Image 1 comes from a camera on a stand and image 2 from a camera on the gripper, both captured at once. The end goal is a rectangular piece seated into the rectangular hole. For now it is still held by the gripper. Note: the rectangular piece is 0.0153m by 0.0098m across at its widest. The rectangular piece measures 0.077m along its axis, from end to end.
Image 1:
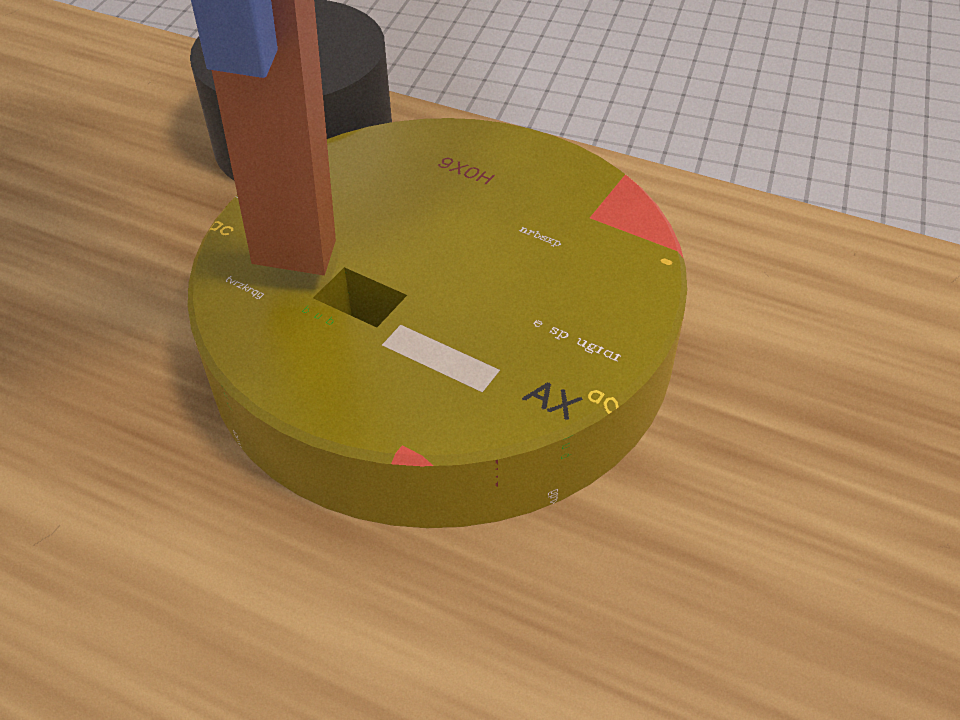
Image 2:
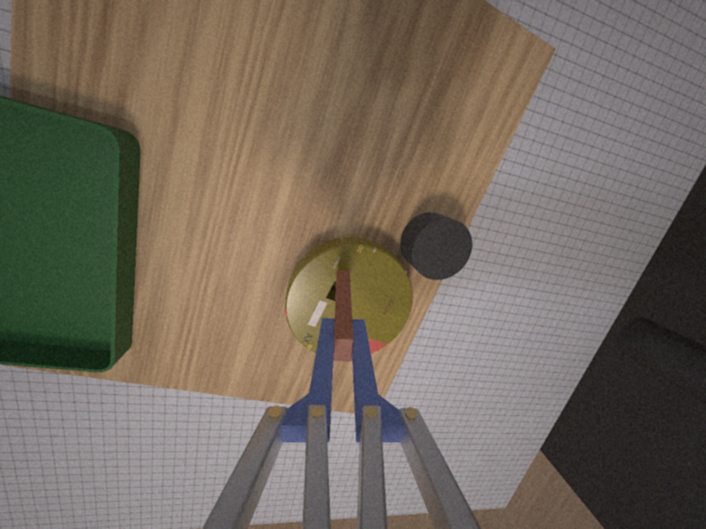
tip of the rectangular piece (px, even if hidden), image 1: [294, 253]
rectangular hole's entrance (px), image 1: [360, 296]
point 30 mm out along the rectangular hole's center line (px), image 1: [343, 182]
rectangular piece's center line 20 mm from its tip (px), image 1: [284, 185]
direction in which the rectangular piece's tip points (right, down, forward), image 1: [-0.06, 0.55, 0.83]
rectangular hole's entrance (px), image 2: [336, 291]
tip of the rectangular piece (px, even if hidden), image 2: [342, 279]
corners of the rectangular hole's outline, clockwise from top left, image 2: [334, 280], [346, 285], [337, 302], [325, 298]
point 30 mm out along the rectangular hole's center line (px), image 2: [340, 310]
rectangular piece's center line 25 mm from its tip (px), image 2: [342, 296]
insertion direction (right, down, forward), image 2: [-0.18, -0.34, 0.93]
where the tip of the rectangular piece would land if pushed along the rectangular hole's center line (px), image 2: [341, 275]
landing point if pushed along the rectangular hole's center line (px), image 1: [299, 278]

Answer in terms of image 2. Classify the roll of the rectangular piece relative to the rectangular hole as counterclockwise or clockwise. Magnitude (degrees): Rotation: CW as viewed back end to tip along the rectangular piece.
23 degrees counterclockwise

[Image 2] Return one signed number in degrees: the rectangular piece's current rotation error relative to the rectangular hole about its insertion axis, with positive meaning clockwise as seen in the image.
-23

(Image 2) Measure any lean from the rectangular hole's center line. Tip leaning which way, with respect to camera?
Toward the camera.

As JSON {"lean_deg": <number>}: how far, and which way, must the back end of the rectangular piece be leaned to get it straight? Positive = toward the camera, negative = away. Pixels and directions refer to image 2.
{"lean_deg": 3}

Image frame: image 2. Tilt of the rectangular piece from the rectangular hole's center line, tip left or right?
right

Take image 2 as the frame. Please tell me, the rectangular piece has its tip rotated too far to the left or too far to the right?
Too far to the right.

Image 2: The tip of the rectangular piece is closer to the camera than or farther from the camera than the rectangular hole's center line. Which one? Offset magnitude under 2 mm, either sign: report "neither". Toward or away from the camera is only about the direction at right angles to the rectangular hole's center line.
closer

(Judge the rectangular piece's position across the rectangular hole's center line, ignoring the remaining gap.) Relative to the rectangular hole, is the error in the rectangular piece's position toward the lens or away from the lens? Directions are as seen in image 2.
Toward the lens

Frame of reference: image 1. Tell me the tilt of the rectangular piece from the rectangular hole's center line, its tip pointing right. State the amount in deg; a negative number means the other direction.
-2

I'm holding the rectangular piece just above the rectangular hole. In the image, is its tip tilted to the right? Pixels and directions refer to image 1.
No
